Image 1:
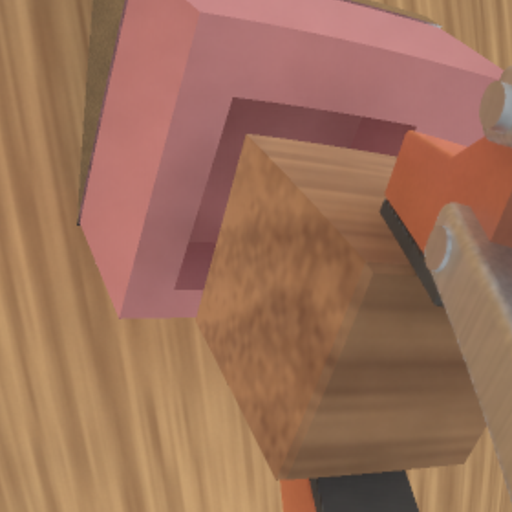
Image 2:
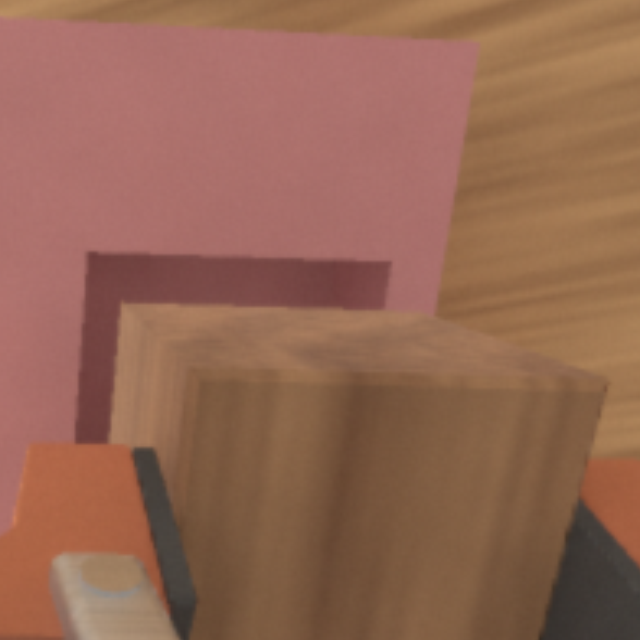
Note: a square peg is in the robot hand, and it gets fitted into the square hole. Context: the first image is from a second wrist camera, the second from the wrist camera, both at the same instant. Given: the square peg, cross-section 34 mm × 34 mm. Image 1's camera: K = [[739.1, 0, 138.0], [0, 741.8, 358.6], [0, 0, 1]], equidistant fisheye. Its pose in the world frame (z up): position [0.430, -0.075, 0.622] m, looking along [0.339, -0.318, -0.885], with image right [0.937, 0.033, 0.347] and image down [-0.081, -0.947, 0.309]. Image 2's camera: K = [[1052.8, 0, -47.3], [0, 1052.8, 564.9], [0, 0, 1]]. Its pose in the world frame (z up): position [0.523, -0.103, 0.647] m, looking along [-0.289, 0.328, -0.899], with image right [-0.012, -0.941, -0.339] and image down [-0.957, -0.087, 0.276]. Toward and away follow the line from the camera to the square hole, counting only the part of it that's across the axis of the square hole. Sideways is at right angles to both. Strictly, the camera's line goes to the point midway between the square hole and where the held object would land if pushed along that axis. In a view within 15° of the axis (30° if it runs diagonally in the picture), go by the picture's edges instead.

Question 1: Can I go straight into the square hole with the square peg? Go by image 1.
Not yet. Swing the square peg's back end 6.3 degrees away from the viewer, pivoting on its leading end. Move the square peg 0.0017 m to the right and 0.0022 m away from the viewer. Then slide it straight in.
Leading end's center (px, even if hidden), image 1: (309, 237)
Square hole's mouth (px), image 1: (297, 206)
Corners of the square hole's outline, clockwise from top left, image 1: (232, 97), (417, 126), (343, 290), (173, 289)
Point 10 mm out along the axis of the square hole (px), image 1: (322, 237)
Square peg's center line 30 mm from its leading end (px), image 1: (396, 343)
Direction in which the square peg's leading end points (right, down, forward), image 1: [-0.24, -0.61, 0.75]
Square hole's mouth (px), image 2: (224, 413)
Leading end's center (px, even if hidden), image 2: (249, 450)
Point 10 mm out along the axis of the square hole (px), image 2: (252, 427)
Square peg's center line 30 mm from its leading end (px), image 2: (331, 536)
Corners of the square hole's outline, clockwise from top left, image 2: (87, 251), (391, 261), (346, 556), (66, 555)
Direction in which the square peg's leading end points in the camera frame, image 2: [0.01, -0.37, 0.93]
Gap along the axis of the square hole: 0.0101 m
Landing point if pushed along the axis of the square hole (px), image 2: (221, 434)
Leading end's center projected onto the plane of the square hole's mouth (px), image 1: (284, 205)
